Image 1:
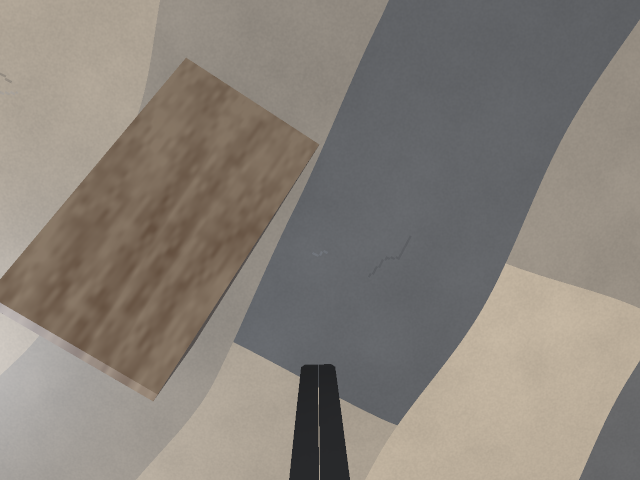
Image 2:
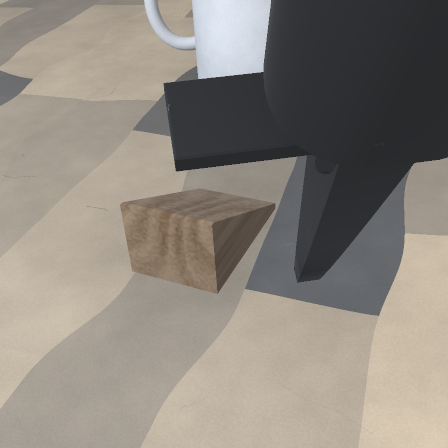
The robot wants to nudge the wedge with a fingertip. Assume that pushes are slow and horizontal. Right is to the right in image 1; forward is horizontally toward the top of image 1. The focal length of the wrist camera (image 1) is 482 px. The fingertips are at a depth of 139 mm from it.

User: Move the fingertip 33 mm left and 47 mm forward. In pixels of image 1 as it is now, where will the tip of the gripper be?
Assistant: [197, 208]

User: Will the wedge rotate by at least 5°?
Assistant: Yes.

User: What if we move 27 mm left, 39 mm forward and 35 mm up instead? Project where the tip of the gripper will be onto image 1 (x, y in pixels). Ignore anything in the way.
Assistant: [186, 256]

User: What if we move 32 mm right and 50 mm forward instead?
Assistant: [433, 196]

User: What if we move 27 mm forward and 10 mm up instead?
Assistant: [318, 286]

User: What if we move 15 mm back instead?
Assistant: [318, 418]

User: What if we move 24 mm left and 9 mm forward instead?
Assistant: [234, 341]

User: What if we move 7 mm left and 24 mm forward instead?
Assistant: [294, 289]
